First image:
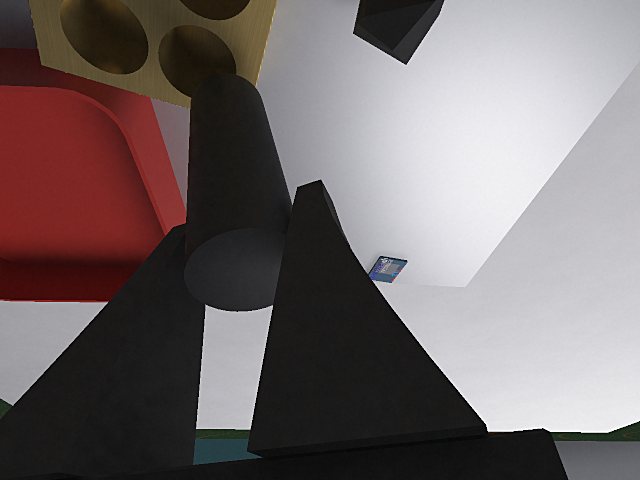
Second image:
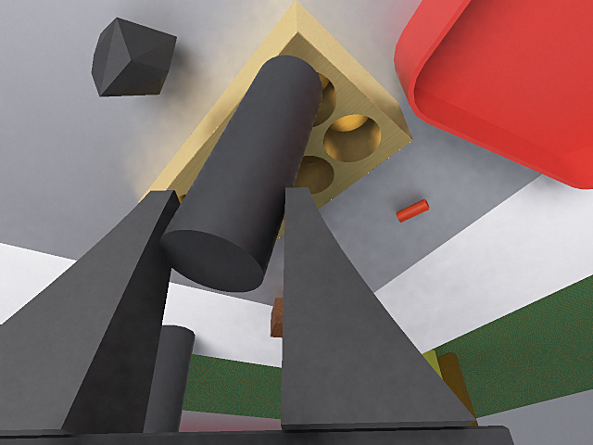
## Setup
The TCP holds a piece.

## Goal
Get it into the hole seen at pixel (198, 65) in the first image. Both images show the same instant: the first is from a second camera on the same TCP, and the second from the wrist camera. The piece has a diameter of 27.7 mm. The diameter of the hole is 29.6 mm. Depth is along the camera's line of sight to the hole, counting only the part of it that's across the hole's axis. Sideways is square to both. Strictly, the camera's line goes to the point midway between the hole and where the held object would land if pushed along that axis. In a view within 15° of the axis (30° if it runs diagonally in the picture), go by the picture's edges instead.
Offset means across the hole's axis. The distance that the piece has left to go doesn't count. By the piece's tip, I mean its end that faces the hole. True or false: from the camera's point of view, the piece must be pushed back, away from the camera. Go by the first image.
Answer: False
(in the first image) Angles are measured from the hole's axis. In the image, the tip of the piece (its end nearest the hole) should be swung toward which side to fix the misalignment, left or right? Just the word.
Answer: right
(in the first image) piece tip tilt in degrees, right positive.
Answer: -8
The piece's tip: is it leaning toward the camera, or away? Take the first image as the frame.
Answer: away
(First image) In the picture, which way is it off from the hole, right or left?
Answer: right
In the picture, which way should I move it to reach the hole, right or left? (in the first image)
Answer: left
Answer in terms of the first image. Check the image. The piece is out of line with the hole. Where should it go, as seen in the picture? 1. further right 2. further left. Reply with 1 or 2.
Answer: 2
